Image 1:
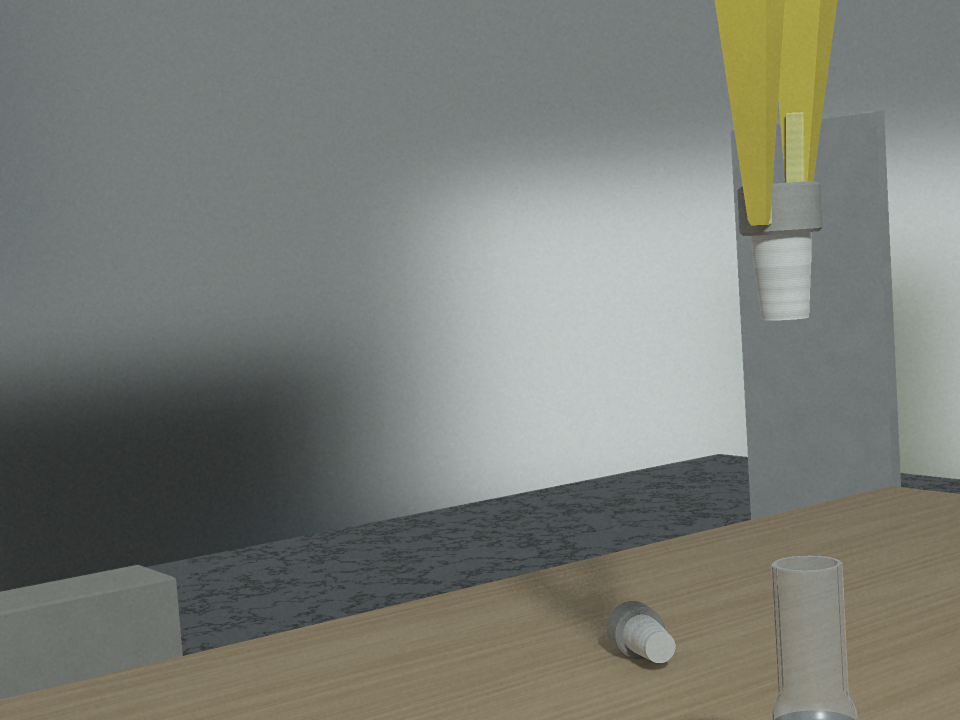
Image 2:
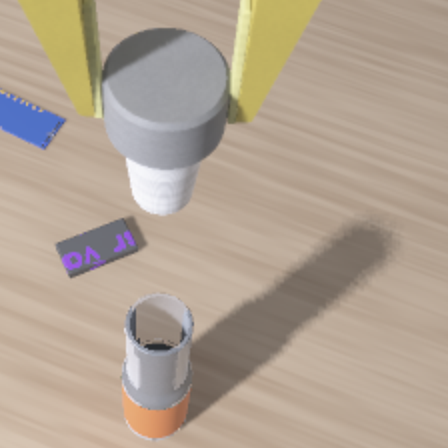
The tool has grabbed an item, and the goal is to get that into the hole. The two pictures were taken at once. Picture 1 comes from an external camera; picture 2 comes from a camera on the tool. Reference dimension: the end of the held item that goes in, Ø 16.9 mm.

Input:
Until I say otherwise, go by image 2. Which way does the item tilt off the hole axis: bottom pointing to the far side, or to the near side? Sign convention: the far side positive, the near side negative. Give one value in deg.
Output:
0
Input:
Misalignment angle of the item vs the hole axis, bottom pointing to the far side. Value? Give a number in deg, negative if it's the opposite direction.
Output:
0
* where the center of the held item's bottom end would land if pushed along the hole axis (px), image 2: (157, 315)
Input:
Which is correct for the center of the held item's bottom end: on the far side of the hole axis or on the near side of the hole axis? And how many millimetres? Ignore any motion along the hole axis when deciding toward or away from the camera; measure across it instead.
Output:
far side, 2.5 mm
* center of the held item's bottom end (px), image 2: (162, 188)
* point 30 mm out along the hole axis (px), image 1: (801, 462)
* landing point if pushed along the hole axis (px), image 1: (797, 563)
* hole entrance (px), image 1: (806, 563)
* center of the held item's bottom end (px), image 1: (785, 318)
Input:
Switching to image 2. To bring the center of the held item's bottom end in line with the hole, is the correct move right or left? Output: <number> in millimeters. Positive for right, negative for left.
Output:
0.7
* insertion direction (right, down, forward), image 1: [0.07, 0.99, 0.08]
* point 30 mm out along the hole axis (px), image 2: (161, 280)
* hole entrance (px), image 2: (159, 323)
